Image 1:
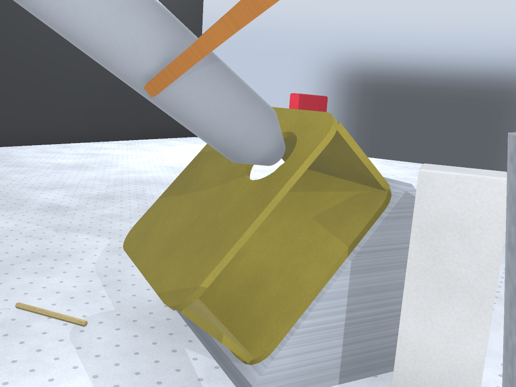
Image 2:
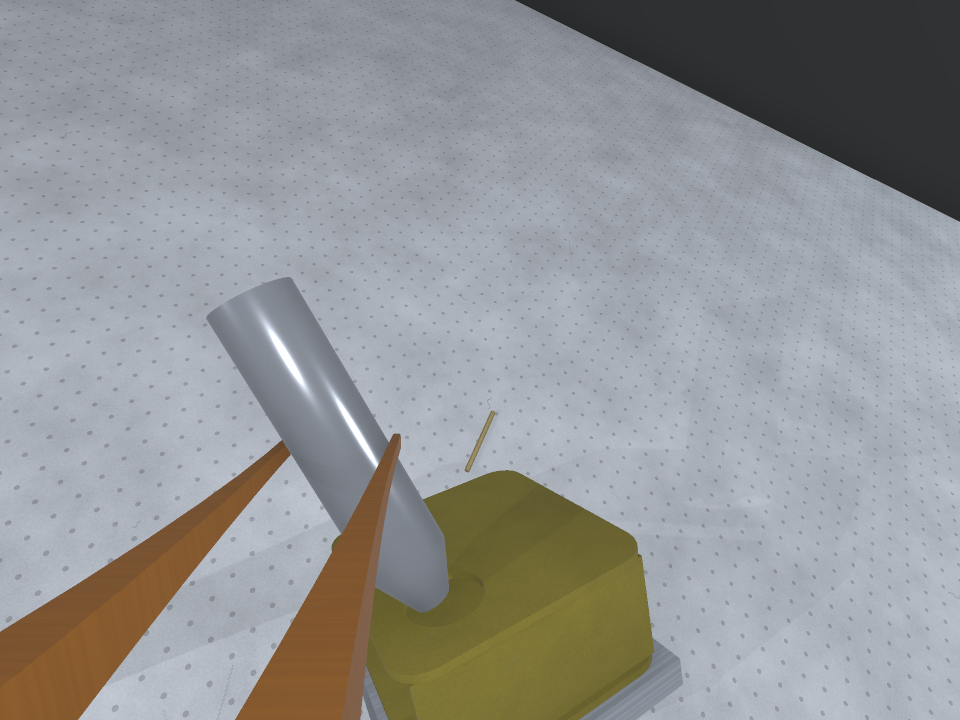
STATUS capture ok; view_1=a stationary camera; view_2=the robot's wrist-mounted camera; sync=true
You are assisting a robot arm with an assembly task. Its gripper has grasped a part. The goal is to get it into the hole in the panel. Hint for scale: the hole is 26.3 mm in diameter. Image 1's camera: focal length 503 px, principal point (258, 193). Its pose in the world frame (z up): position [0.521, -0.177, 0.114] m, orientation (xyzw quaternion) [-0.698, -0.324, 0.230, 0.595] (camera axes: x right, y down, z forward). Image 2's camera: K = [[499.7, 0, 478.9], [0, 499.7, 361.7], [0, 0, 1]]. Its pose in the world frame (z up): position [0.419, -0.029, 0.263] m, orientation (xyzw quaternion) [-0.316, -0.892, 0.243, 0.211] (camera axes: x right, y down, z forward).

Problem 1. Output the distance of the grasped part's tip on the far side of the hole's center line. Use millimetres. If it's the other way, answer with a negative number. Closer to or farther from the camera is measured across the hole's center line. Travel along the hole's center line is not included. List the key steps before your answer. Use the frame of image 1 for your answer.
Image 1: tip at (272, 152), hole at (270, 155)
Image 2: tip at (432, 597), hole at (444, 596)
Let g be the gap along the axis, d the offset away from image 1's camera, and s the offset to the right in image 1
s ≈ 1.4 mm
In image 1 it looks 0.2 mm out along the axis: 0.9 g + 0.43 d = 0.2
In image 2 it looks -3.7 mm across the axis (right is positive): 1.0 d + 0.01 s = -3.7
Solving: g = 2.0 mm, d = -3.7 mm
Answer: -3.7
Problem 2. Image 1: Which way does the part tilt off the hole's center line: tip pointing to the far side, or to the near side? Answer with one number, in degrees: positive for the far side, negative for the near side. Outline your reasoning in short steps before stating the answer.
If it were straight, the part would be seen about 65° from end-on
It's seen about 48° from end-on
Its rear end leans 65 - 48 = 17° to the near side, so its tip points to the far side
Answer: +17
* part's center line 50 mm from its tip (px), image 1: (186, 80)
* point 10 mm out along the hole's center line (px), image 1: (255, 138)
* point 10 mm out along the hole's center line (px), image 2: (438, 569)
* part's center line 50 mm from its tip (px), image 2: (351, 464)
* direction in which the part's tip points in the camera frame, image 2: [0.47, 0.87, 0.14]
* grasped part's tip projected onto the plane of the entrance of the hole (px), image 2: (433, 602)
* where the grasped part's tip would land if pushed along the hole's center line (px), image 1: (275, 155)
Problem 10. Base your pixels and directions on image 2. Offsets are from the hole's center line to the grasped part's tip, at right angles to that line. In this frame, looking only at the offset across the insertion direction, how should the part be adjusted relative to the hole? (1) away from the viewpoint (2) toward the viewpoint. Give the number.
1
